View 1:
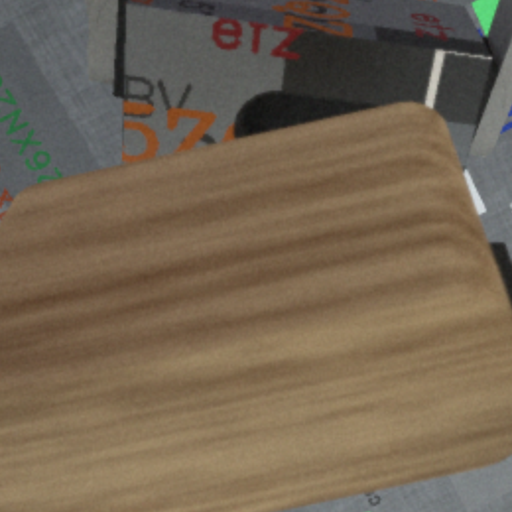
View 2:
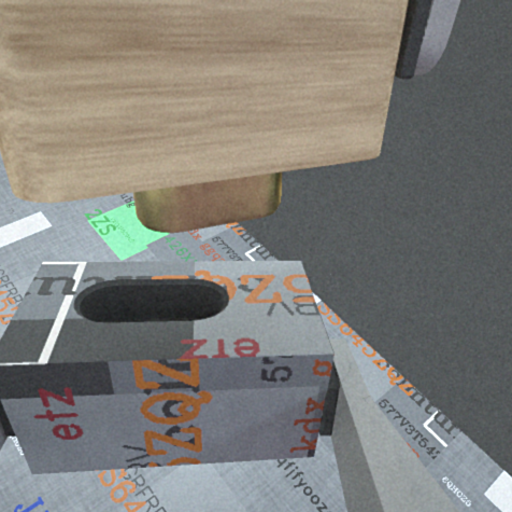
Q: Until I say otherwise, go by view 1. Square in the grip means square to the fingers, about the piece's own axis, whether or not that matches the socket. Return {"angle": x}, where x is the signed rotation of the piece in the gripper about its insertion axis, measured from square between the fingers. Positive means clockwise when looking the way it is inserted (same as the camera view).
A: {"angle": -13}

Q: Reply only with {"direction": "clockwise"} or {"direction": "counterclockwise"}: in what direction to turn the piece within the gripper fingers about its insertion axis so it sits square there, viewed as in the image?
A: {"direction": "clockwise"}

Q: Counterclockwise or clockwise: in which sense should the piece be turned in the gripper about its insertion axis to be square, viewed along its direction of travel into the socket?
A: Clockwise

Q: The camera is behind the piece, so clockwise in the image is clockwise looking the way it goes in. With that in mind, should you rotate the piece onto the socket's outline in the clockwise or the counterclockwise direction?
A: Rotate it in the clockwise direction.

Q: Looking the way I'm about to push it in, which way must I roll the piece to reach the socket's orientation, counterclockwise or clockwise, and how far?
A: Clockwise, 21°.

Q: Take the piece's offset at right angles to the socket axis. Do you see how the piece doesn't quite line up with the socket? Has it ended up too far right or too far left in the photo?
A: It's ended up too far left.

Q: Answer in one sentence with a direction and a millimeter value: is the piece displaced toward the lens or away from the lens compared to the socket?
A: It is displaced 0.9 mm toward the lens.
